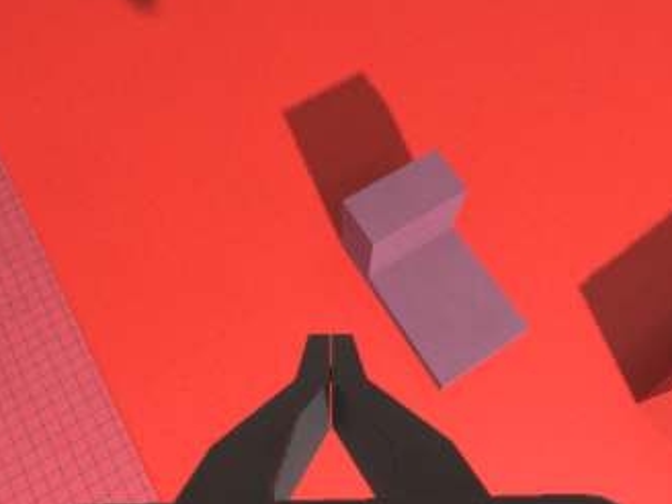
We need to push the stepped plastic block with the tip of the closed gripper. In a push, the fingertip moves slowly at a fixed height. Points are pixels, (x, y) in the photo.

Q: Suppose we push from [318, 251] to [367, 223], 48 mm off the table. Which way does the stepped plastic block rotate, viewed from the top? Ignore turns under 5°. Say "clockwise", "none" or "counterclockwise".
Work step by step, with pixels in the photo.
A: In the photo, it goes mostly right.
The center of mass is at [415, 248]. Projected to the push's height, it's at [422, 226].
The push's line passes above the center of mass.
Pushing right, above the center of mass, turns it clockwise.
Answer: clockwise
